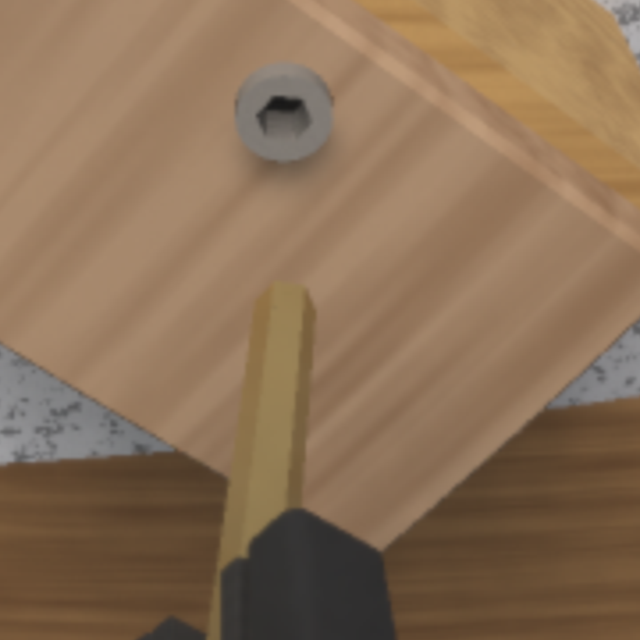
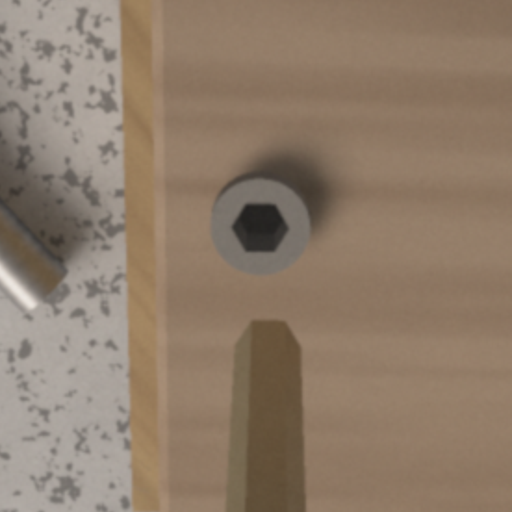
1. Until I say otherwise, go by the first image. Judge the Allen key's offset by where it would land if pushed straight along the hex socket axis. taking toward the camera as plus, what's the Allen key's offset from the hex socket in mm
-1.1 mm

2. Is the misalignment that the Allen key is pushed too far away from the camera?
Yes

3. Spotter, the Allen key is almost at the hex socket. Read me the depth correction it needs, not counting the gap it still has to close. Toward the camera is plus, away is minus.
+1.1 mm

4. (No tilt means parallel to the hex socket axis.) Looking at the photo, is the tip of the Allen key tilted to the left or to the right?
To the right.

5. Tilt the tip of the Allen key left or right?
Left

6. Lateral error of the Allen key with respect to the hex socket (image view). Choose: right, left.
Left

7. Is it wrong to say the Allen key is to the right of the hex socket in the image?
Yes

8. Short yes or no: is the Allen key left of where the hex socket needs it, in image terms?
Yes

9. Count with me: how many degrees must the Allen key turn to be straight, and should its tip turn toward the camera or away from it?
3 degrees, toward the camera.
